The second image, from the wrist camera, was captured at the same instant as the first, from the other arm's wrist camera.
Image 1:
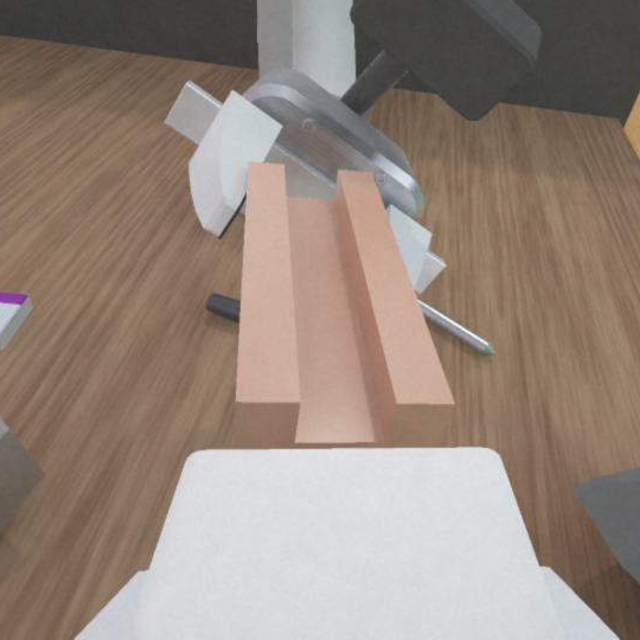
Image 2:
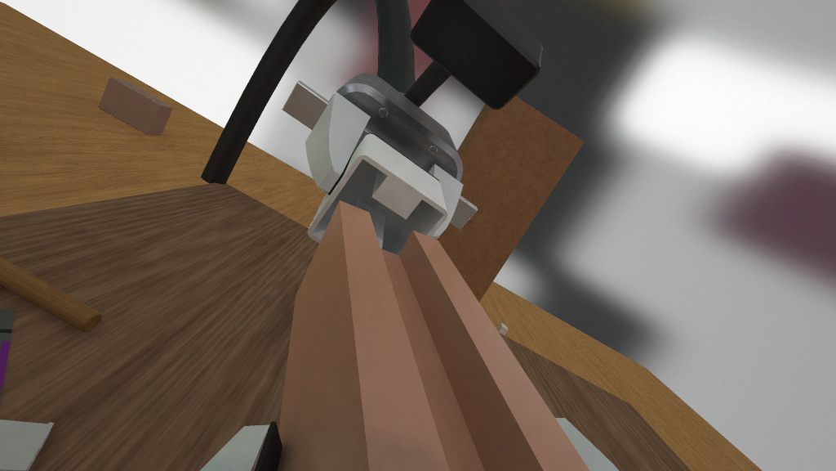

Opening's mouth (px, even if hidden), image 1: (344, 554)
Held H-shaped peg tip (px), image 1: (334, 469)
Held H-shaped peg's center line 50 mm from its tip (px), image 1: (314, 302)
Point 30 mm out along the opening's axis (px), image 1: (343, 416)
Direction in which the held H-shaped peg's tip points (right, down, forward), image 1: [0.12, 0.62, -0.78]
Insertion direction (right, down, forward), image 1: [0.01, 0.48, -0.88]
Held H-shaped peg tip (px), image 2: (368, 267)
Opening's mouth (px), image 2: (377, 224)
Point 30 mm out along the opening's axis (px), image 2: (371, 266)
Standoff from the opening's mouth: 21.9 mm
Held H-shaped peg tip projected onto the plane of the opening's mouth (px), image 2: (372, 237)
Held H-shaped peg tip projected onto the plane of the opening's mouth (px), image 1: (332, 579)
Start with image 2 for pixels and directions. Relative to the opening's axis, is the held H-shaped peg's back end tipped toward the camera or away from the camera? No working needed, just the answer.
Toward
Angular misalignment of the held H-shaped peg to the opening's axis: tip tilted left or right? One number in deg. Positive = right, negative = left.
-10
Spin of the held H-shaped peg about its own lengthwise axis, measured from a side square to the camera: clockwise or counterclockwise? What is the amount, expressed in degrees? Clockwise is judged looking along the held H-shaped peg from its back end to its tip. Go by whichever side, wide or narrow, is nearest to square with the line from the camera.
Clockwise, 36°
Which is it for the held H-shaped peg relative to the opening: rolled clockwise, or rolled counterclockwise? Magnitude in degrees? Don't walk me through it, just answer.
Counterclockwise, 8°
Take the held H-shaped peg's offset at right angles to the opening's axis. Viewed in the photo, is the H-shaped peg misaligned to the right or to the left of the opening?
Left
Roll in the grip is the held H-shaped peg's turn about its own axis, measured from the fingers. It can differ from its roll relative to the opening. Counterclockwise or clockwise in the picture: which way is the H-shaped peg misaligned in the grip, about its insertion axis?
clockwise
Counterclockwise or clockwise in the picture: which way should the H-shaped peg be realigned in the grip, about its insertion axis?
counterclockwise
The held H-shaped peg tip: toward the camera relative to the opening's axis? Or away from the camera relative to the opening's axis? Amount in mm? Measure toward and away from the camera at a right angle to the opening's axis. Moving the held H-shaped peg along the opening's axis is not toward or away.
Away, 5.9 mm
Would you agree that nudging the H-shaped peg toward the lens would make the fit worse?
No
